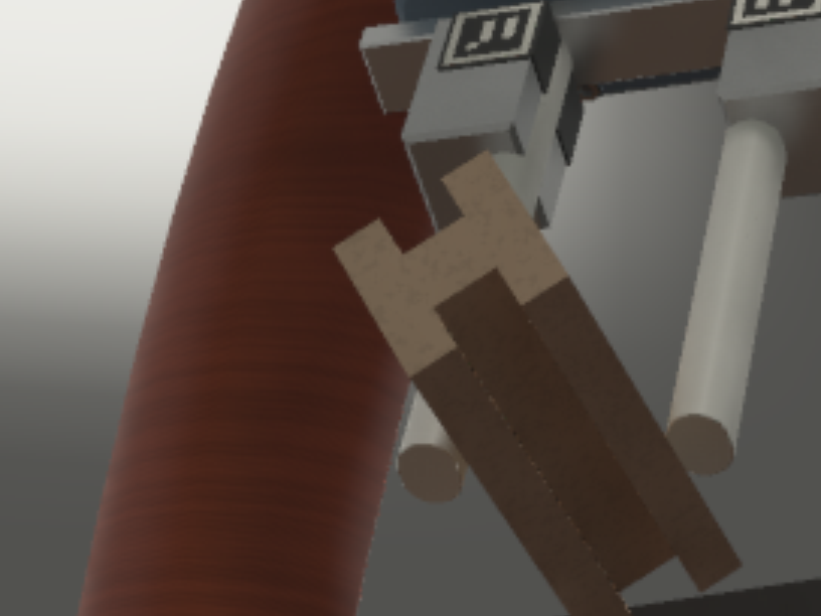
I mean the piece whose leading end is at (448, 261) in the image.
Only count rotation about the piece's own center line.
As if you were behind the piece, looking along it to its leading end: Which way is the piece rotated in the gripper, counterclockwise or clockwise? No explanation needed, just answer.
clockwise
